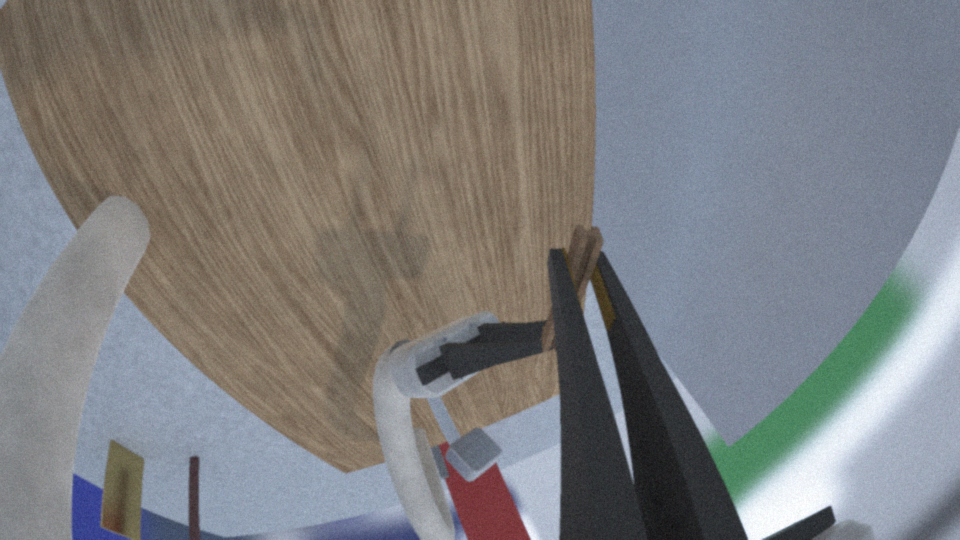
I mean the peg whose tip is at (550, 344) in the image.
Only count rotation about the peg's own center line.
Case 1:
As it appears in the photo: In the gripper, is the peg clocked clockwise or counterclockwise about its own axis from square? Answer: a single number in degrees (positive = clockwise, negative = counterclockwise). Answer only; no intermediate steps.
2
